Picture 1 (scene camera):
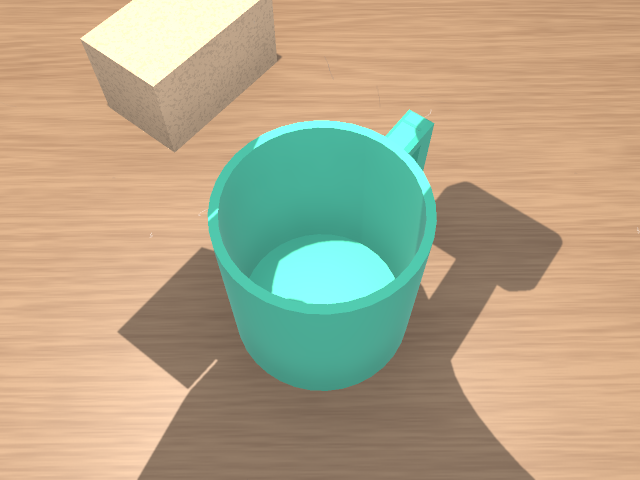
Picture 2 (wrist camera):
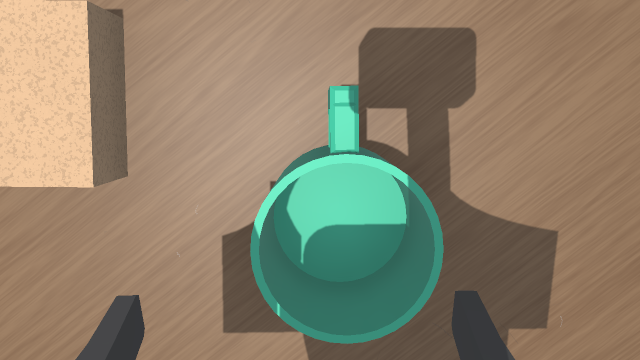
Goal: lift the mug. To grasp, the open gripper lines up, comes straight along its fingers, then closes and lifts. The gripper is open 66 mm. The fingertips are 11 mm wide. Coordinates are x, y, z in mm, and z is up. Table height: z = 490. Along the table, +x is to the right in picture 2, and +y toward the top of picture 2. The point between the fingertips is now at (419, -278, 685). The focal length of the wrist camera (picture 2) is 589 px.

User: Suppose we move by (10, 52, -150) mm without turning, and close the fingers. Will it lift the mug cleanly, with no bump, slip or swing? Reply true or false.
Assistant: true

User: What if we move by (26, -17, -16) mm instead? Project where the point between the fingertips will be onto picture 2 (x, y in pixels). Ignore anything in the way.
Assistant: (407, 356)

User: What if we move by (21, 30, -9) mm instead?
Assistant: (391, 165)

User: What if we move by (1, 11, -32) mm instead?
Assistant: (306, 230)

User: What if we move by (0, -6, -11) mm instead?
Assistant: (299, 318)

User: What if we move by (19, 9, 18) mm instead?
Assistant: (400, 294)
